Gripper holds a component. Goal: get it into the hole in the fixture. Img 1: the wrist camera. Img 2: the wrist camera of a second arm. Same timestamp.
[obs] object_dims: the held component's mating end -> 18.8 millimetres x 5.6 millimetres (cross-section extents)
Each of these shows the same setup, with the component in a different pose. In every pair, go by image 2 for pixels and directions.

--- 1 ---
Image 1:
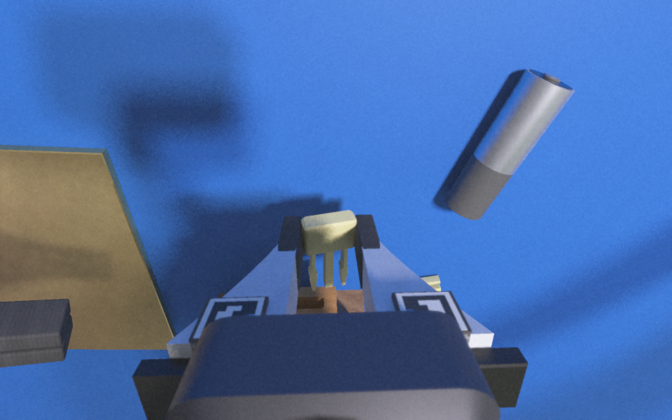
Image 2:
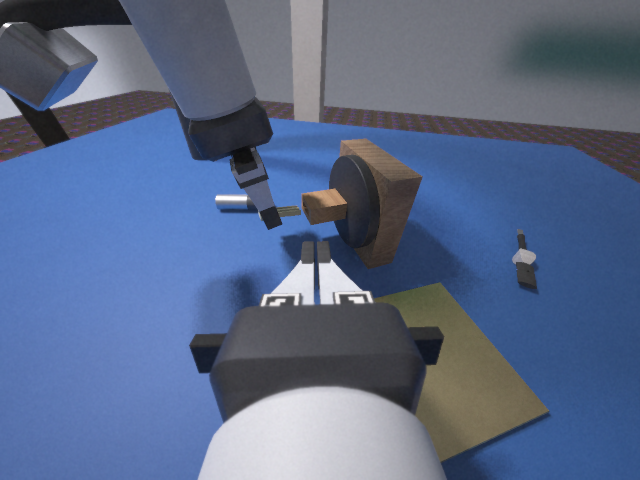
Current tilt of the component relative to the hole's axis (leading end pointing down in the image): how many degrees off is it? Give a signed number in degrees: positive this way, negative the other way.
3
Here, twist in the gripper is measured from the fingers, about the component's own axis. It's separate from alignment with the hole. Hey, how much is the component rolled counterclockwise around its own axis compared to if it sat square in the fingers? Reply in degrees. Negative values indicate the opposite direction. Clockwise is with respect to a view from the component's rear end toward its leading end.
13
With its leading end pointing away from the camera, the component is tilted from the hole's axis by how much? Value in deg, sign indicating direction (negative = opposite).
1
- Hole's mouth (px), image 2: [306, 209]

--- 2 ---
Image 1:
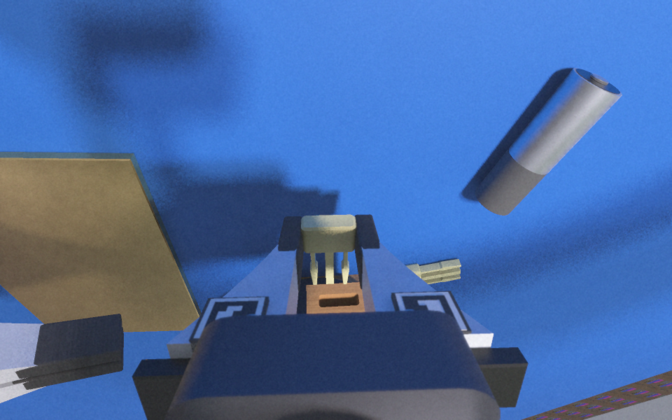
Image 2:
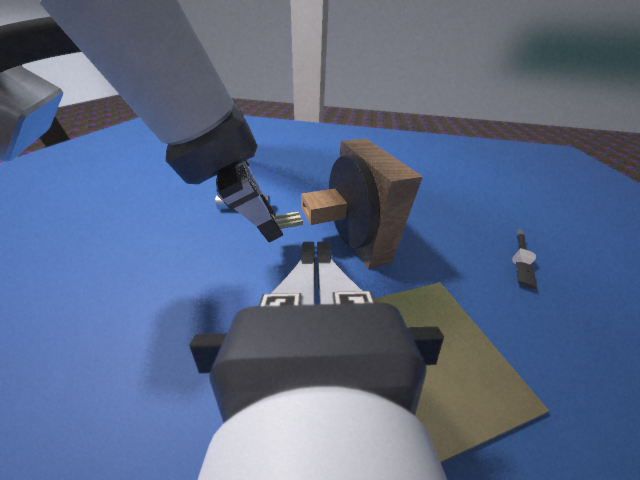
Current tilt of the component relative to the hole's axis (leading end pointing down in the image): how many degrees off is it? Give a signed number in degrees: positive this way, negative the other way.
0
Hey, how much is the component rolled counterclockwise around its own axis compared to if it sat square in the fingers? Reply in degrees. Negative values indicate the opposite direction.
0
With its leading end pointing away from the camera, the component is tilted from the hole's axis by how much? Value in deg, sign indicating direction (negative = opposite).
0
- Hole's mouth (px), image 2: [306, 209]

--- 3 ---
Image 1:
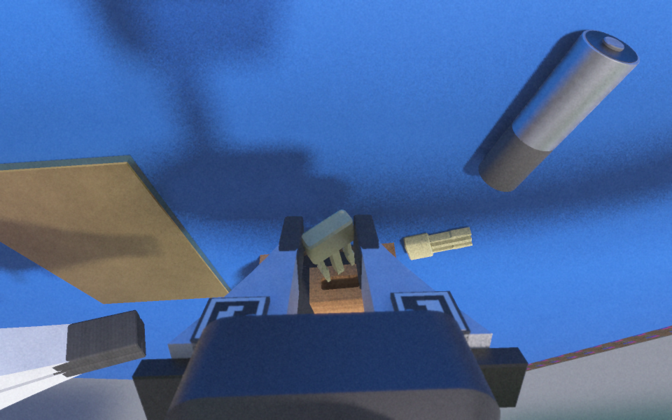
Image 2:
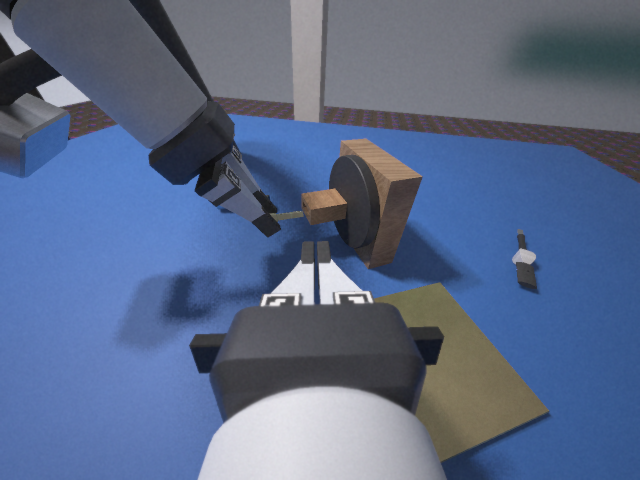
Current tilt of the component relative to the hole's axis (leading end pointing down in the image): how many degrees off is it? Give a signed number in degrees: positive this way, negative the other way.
2
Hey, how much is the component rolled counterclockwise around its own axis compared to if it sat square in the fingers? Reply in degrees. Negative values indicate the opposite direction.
32
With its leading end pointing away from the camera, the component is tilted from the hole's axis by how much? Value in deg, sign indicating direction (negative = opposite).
2
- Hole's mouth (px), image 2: [306, 209]
